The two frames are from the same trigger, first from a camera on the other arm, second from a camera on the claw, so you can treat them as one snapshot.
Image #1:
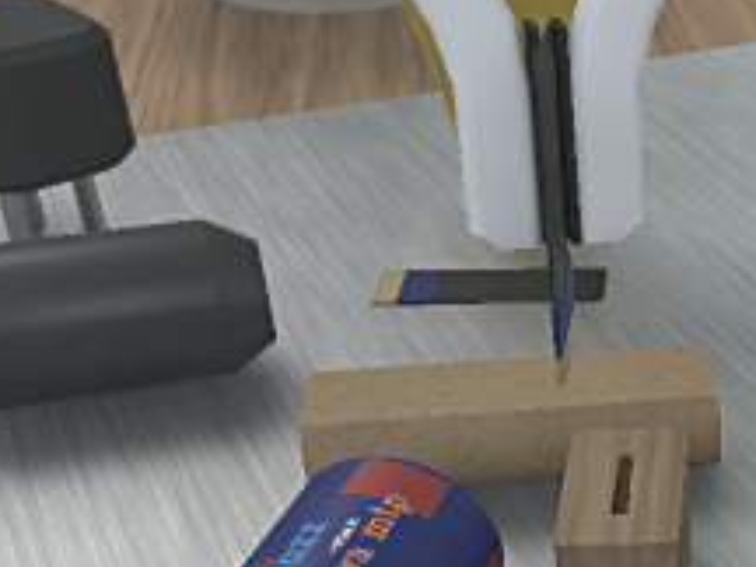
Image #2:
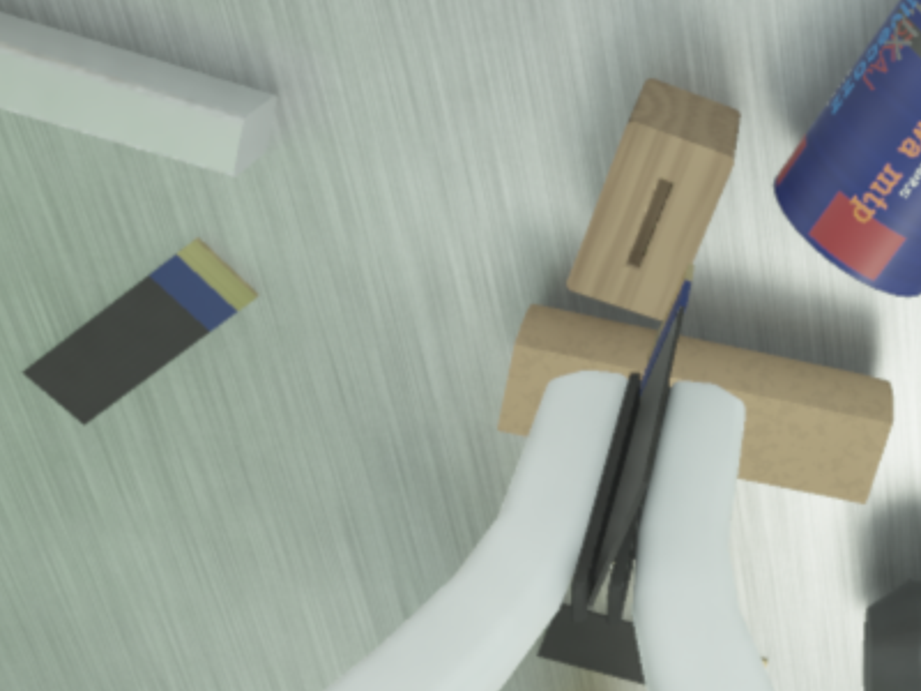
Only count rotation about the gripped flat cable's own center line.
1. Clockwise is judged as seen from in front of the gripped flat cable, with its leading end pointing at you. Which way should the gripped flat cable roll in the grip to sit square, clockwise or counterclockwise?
clockwise
